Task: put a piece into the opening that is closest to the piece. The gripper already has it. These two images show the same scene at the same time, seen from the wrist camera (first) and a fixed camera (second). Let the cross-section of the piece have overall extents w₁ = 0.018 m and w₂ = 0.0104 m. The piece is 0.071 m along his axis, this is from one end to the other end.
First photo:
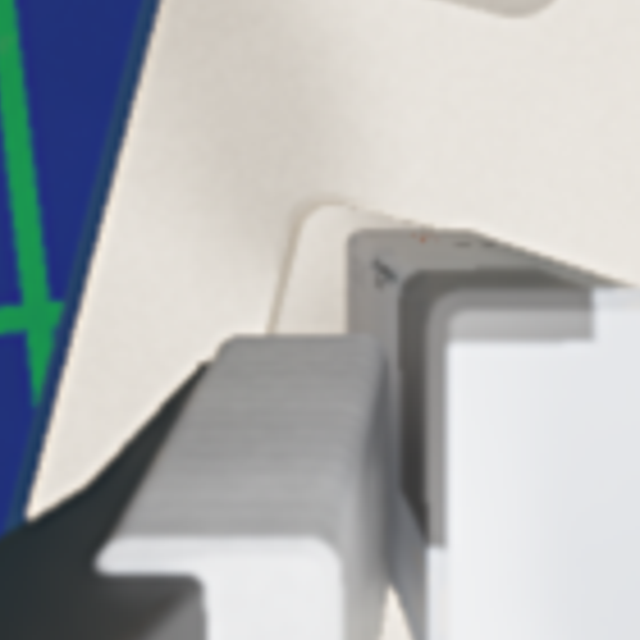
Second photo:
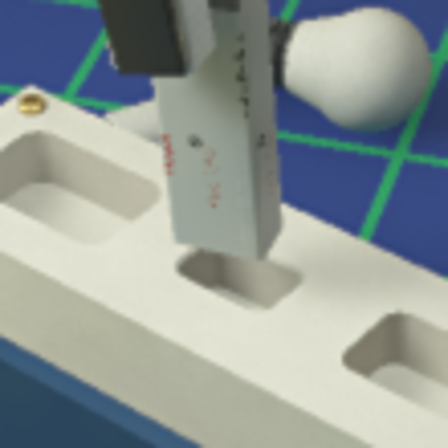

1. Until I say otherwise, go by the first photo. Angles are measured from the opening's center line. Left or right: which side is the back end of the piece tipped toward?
Right

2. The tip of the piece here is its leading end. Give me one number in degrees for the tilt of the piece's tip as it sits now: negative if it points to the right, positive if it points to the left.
+6°

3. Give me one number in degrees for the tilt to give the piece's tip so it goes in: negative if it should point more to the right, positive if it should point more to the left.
-6°

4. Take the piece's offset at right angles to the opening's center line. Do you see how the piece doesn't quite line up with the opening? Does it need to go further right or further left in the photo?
It needs to go further left.

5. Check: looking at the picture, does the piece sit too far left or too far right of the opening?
Too far right

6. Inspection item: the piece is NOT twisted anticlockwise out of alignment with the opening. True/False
False

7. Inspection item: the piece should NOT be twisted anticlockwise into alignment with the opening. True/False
True

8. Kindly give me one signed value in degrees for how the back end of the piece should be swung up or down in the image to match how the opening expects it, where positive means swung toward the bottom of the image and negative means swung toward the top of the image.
-3°
